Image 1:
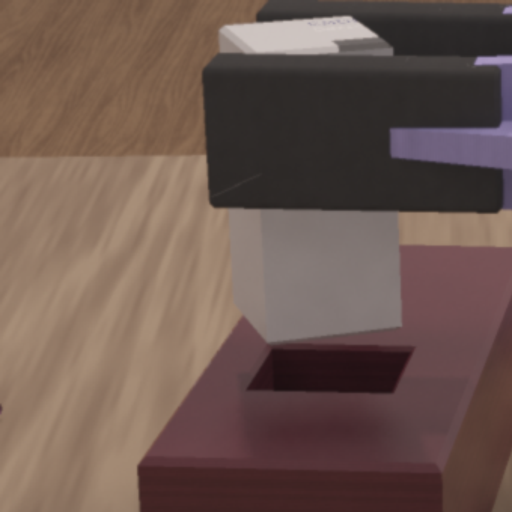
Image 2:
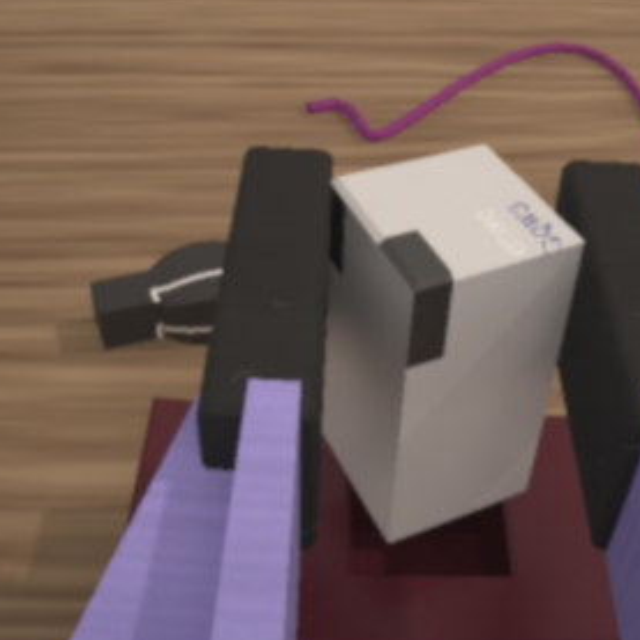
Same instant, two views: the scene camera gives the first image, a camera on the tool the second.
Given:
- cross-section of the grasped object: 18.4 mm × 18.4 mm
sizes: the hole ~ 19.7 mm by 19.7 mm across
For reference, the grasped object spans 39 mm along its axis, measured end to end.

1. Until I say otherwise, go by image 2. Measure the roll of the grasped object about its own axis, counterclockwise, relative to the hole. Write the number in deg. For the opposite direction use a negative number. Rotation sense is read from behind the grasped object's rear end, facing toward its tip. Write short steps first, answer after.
Across its tip, its midline runs from (358, 487) to (481, 443)
Matched to the hole, that would run from (352, 463) to (491, 466)
So it's rolled about 25° counterclockwise
=> 25
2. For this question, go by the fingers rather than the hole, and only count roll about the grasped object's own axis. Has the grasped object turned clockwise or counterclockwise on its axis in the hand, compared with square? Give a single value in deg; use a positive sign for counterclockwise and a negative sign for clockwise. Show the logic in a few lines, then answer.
Across its tip, its midline runs from (358, 487) to (481, 443)
Square in the fingers, that would run from (352, 463) to (491, 466)
So it's rolled about 25° counterclockwise
=> 25
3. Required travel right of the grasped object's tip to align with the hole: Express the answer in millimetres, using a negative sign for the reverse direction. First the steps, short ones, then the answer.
Tip at (422, 465), hole at (428, 508)
Gap along the axis ≈ 7.3 mm
Pushed straight in, it lands at (416, 501)
Its miss has a component of 13.2 px left
Scale that way ≈ 7.91 px/mm
Offset = 13.2 / 7.91 = 1.7 mm
=> 1.7
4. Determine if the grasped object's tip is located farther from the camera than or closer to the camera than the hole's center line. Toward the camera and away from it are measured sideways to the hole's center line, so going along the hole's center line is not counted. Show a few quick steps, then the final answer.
Image 2: tip at (422, 465), hole at (428, 508)
Image 1: tip at (316, 319), hole at (329, 367)
Let g be the gap along the axis, d the offset away from image 2's camera, and s the offset to the right in image 2
s ≈ -1.7 mm
In image 2 it looks 5.1 mm out along the axis: 0.6 g + 0.8 d + 0.01 s = 5.1
In image 1 it looks 6.6 mm out along the axis: 0.95 g + 0.11 d + 0.29 s = 6.6
Solving: g = 7.4 mm, d = 0.9 mm
=> farther
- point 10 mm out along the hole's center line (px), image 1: (326, 297)
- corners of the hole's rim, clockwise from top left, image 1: (271, 344), (411, 347), (389, 392), (243, 388)
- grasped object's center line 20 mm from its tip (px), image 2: (436, 348)
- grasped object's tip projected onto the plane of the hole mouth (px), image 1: (318, 370)
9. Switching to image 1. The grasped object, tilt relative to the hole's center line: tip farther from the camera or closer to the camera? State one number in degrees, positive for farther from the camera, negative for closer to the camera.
1
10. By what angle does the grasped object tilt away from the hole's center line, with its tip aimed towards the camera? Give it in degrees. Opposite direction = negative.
-1
